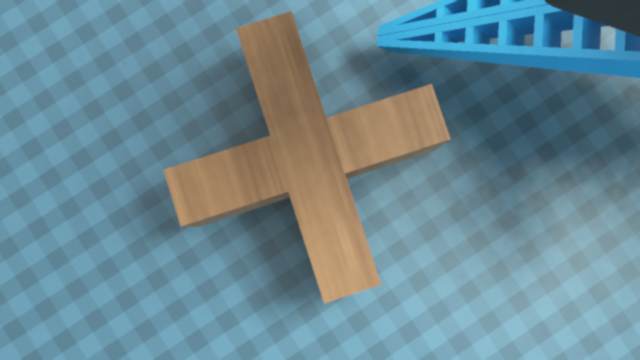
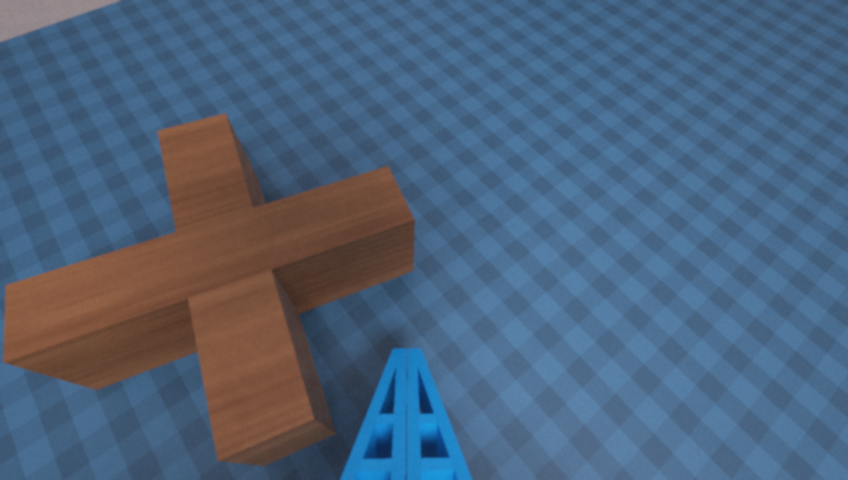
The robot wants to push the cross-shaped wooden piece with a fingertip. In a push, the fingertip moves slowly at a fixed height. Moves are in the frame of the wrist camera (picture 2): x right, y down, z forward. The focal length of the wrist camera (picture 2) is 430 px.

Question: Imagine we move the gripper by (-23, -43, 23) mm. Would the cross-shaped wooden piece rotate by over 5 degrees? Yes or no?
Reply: Yes

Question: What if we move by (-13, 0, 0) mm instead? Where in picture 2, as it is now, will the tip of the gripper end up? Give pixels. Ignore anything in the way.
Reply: (358, 361)
